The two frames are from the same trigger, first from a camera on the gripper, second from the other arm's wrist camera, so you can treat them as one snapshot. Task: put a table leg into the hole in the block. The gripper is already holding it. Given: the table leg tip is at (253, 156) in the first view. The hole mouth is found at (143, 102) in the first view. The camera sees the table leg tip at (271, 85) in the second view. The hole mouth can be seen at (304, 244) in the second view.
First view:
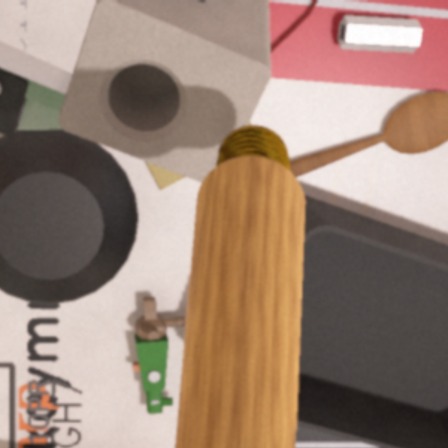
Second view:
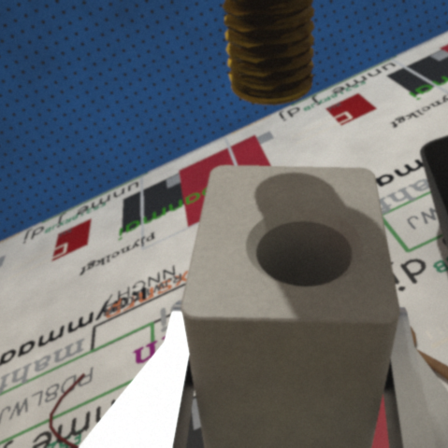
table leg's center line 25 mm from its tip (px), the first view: (249, 215)
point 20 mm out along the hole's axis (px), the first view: (134, 144)
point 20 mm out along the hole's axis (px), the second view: (308, 146)
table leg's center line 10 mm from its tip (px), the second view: (269, 34)
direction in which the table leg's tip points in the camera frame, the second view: [0.02, 0.74, 0.67]
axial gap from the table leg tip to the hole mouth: 1.77 cm
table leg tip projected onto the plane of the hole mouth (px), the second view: (272, 164)
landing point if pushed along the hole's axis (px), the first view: (253, 118)

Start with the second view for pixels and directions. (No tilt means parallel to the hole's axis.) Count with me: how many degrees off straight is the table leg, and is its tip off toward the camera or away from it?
2 degrees, away from the camera.

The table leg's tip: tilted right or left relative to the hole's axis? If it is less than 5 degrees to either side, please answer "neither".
neither

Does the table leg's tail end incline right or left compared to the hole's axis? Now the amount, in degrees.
1 degree left

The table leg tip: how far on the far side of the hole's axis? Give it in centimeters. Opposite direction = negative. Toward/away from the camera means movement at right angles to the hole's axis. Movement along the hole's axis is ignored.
2.53

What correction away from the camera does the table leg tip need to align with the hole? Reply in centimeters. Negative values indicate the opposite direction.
-2.53
